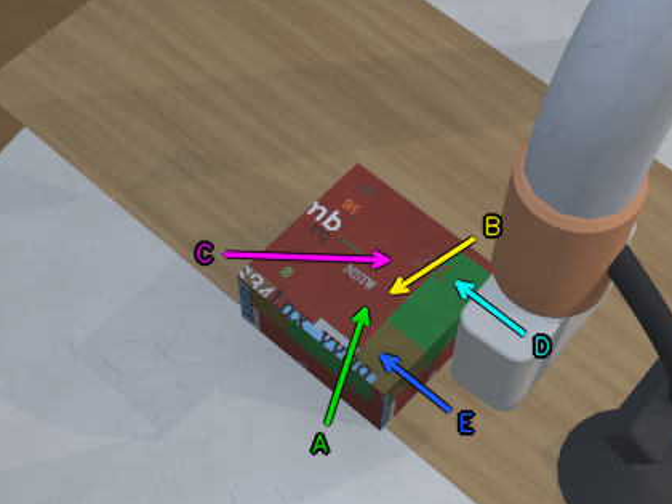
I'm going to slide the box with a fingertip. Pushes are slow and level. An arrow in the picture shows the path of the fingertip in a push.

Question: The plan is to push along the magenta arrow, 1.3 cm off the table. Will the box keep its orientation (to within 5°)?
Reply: No.
